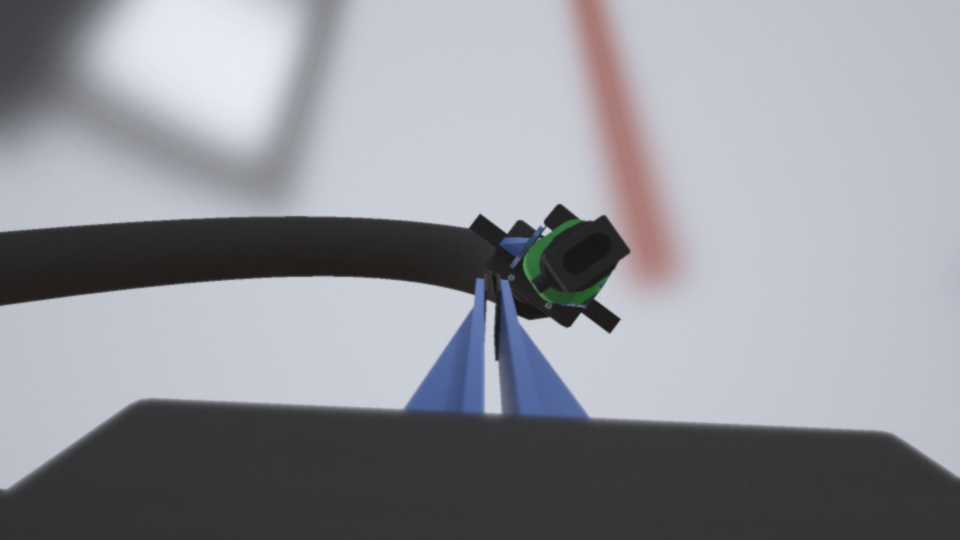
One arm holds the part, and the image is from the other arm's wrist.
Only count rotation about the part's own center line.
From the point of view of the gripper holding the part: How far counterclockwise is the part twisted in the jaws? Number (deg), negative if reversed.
18.3
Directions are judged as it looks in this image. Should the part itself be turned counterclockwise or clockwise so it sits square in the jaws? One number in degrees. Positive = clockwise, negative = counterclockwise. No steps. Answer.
-18.3
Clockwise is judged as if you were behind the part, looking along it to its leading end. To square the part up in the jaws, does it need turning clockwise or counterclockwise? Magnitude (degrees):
Clockwise, 18.3 degrees
